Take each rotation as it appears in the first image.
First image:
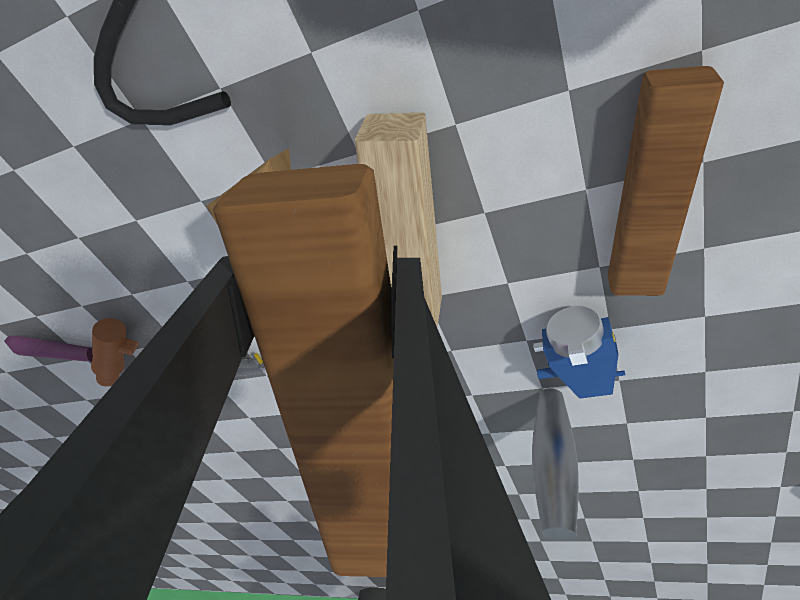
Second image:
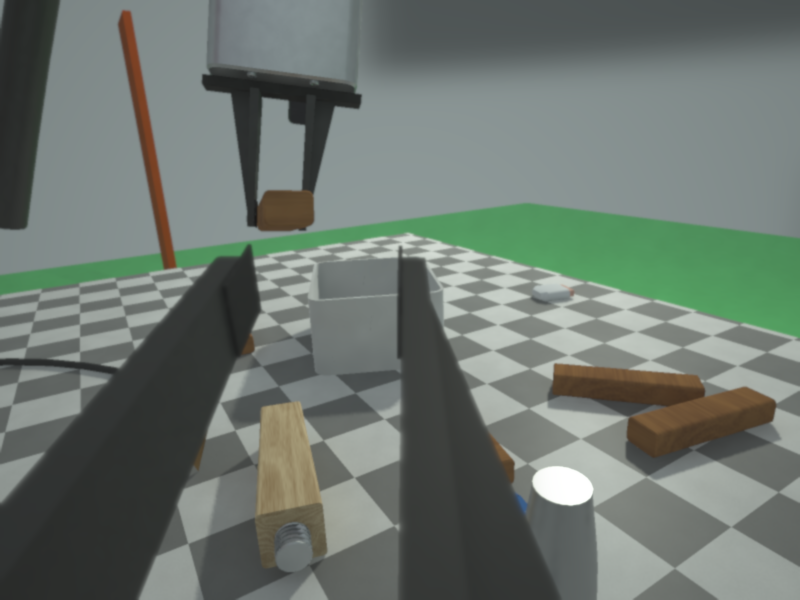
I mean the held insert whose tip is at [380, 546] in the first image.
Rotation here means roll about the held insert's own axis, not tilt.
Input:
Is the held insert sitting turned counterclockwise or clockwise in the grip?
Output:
clockwise
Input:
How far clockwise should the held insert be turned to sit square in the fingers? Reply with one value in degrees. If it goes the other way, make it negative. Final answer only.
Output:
-5
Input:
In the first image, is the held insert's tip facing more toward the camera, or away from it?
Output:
away
